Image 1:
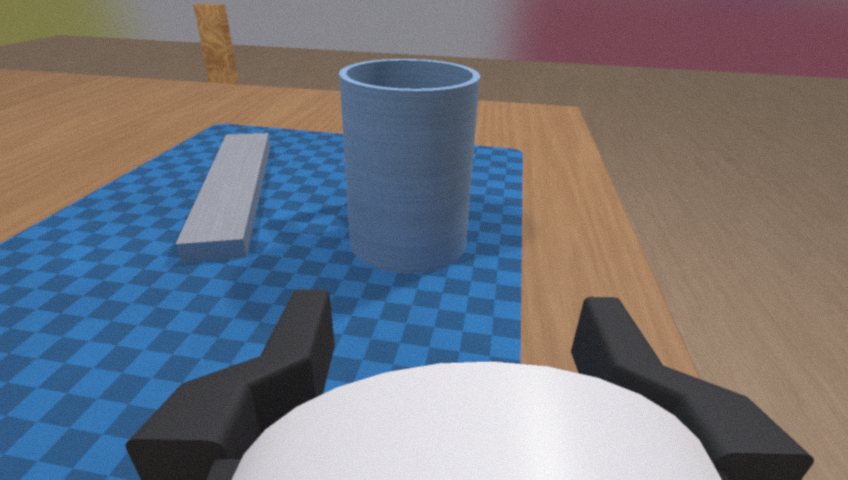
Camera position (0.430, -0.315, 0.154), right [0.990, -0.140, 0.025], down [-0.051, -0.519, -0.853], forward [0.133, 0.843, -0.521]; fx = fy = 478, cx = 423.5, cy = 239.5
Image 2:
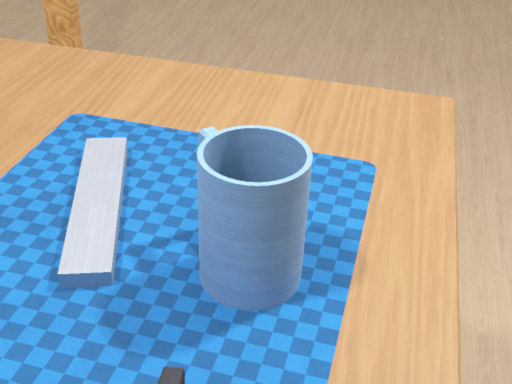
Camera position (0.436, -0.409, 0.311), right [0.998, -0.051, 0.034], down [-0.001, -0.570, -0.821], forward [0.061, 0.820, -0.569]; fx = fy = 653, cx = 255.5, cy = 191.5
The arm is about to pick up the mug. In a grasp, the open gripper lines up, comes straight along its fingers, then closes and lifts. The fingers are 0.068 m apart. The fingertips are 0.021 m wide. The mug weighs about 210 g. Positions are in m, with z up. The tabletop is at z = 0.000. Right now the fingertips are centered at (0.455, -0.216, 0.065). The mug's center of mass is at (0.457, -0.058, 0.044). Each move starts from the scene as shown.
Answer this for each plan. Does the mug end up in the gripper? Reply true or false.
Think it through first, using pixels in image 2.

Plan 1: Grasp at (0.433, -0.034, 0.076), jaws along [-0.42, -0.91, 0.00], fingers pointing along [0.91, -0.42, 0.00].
Open fingertips: (188, 186) and (231, 137)
Their height above the table: 0.076 m
Way in: clear.
The fingers overlap it by 0.018 m from their tips.
Width at the pads: 0.020 m
Once gripped, the pads press on it head-on.
Weight: about 210 g
Center of mass: (247, 219)
The pads can hold that.
Answer: true

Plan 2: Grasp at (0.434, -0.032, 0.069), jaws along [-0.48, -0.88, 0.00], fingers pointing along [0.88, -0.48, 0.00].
Open fingertips: (186, 192) and (235, 145)
Their height above the table: 0.069 m
Way in: clear.
The fingers overlap it by 0.018 m from their tips.
Width at the pads: 0.016 m
Once gripped, the pads press on it head-on.
Weight: about 210 g
Center of mass: (247, 219)
The pads can hold that.
Answer: true
